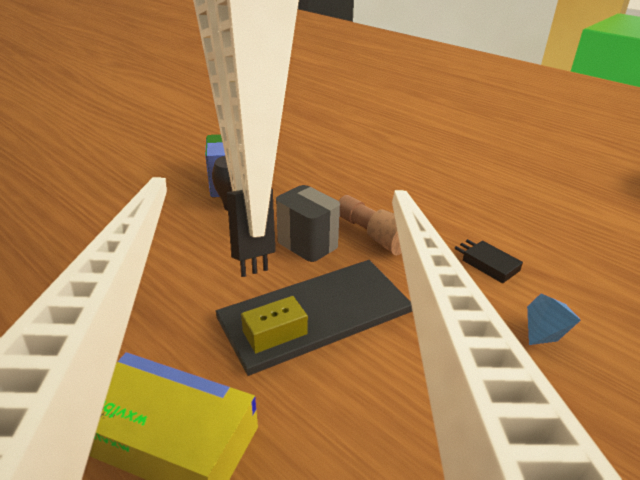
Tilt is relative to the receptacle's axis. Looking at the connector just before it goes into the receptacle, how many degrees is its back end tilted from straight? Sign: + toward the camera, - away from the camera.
-20°
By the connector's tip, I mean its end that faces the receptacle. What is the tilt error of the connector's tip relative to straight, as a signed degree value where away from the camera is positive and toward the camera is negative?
-20°
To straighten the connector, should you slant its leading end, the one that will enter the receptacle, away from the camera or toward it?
away
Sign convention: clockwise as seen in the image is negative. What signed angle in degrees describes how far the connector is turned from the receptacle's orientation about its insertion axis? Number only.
12
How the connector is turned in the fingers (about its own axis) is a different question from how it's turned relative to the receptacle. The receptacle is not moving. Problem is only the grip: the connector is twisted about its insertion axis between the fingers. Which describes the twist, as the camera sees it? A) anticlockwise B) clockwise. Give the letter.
A
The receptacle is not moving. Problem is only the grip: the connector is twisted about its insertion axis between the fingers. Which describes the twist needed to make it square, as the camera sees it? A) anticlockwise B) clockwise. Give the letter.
B
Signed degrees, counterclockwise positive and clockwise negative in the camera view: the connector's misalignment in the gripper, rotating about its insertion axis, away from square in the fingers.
12°
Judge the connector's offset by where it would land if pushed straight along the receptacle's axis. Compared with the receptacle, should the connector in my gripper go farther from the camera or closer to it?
It should go farther from the camera.
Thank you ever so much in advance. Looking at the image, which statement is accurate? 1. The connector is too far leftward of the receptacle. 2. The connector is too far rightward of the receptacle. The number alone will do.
1
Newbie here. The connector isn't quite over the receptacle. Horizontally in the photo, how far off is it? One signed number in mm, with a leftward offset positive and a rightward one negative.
+6.8 mm
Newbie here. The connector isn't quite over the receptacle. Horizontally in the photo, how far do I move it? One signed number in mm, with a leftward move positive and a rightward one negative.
-6.8 mm
